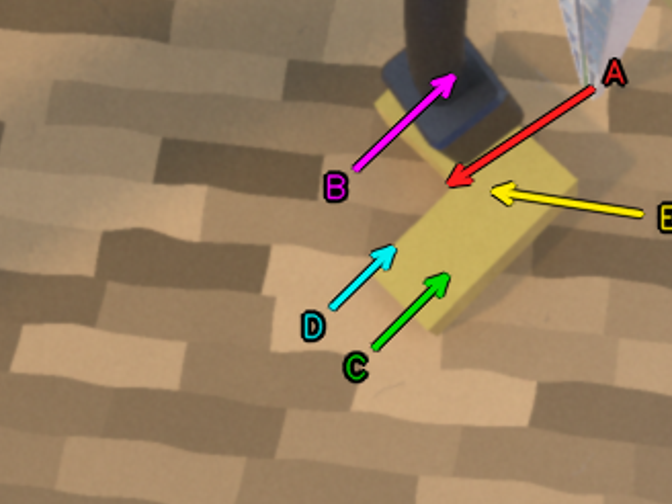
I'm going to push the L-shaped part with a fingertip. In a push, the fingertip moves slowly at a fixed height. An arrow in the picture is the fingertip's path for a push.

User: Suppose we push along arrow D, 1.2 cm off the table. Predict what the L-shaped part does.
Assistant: It slides along with almost no turn.
